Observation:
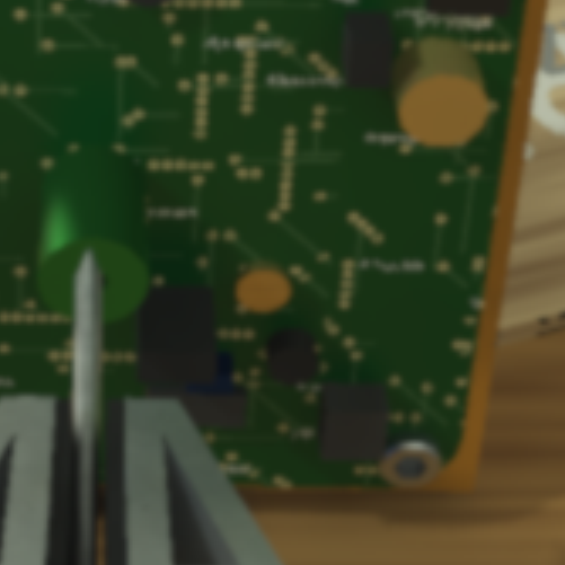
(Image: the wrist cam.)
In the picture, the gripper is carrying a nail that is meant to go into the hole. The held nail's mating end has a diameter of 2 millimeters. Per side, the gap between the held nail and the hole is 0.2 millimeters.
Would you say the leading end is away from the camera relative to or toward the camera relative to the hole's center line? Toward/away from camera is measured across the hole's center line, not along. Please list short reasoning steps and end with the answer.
Leading end at (89, 249), hole at (93, 281)
Gap along the axis ≈ 6.3 mm
Pushed straight in, it lands at (90, 199)
Its miss has a component of 82.2 px toward the camera
Scale that way ≈ 8.96 px/mm
Offset = 82.2 / 8.96 = 9.2 mm
Answer: Toward

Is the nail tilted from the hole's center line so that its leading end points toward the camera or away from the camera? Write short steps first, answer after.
If it were straight, the nail would be seen about 41° from end-on
It's seen about 45° from end-on
Its rear end leans 45 - 41 = 4° away from the camera, so its leading end points toward the camera
Answer: Toward
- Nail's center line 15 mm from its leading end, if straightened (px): (86, 383)
